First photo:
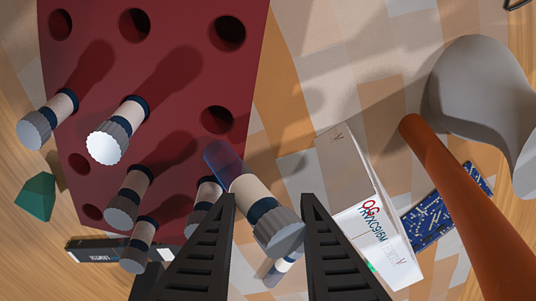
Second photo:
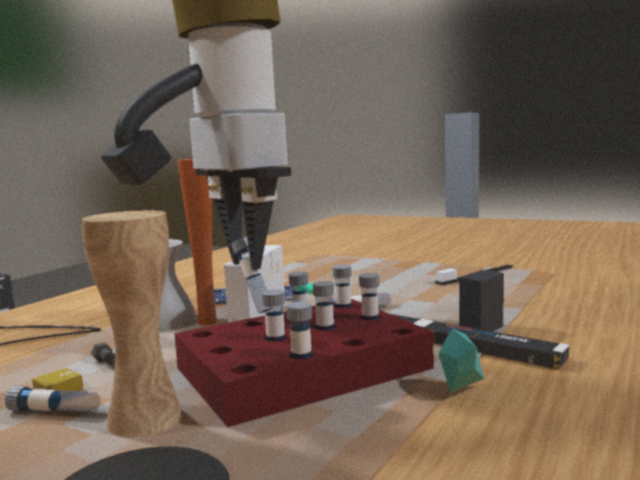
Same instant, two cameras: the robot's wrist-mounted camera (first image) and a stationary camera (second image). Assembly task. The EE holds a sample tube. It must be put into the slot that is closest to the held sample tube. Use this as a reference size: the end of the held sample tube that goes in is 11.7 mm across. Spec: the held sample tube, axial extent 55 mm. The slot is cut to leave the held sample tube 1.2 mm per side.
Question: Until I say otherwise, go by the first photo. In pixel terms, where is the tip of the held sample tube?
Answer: [215, 151]
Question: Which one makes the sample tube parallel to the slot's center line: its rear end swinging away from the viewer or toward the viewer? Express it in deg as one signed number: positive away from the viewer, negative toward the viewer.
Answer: +11.3
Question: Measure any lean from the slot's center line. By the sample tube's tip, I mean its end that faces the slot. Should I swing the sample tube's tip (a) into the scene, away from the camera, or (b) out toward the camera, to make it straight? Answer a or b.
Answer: b
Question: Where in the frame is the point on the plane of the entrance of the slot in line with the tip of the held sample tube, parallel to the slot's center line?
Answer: [218, 142]
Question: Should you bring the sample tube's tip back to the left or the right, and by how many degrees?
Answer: The right, 28.0°
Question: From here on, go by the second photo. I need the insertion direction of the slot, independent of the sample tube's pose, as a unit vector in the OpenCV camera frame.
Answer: [0.04, 0.98, 0.17]
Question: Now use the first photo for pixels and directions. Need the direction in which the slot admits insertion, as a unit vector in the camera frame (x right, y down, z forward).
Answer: [0.00, -0.55, 0.83]
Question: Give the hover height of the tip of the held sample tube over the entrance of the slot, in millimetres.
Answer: 7.2
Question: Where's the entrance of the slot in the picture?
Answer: [216, 121]
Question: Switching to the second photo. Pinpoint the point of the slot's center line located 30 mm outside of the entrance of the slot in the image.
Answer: [251, 282]
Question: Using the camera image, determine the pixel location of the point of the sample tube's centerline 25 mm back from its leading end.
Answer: [254, 279]
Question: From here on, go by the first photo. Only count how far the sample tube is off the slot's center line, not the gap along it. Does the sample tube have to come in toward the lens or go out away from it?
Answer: in
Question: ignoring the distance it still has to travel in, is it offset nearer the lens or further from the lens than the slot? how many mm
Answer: further from the lens, 10.1 mm
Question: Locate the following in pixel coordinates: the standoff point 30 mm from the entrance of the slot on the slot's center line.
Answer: [203, 162]
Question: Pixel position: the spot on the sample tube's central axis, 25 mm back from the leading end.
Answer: [241, 184]
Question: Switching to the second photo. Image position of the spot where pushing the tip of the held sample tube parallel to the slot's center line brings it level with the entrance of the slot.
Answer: [266, 320]
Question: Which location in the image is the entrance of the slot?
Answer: [253, 323]
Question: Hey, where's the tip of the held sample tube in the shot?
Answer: [265, 310]
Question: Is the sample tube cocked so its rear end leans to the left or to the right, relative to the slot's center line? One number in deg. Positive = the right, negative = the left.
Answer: -15.8
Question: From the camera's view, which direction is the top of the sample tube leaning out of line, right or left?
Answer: Left
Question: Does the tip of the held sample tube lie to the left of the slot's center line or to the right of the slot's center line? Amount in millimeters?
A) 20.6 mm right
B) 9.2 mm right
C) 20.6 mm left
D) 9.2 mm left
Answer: B
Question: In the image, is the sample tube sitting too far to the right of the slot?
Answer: Yes
